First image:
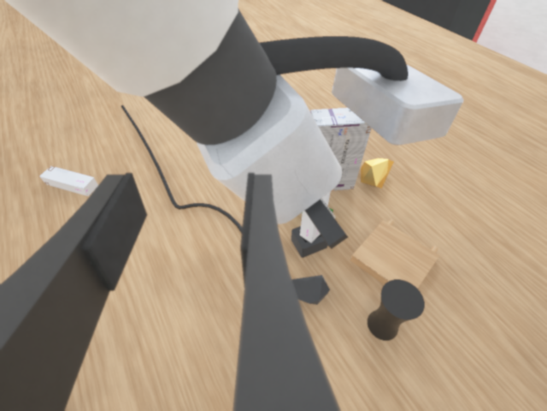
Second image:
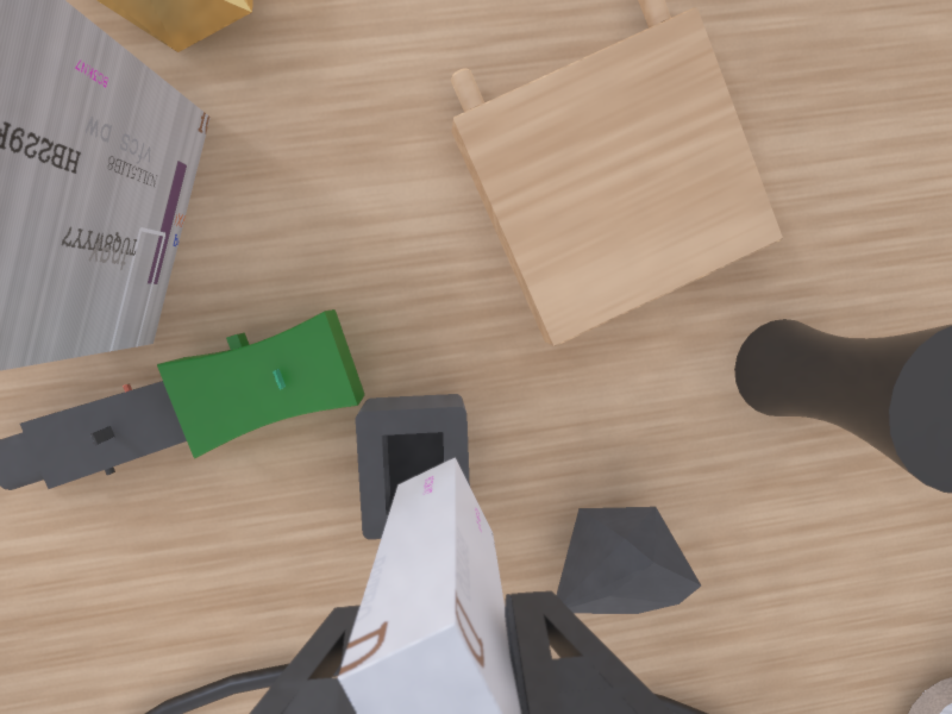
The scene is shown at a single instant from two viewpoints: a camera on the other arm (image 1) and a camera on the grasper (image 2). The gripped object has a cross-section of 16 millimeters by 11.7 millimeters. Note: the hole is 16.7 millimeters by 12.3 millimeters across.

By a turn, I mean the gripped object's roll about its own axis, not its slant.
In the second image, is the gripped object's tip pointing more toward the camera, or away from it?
away

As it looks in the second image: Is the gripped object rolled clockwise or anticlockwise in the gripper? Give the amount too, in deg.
anticlockwise, 24°
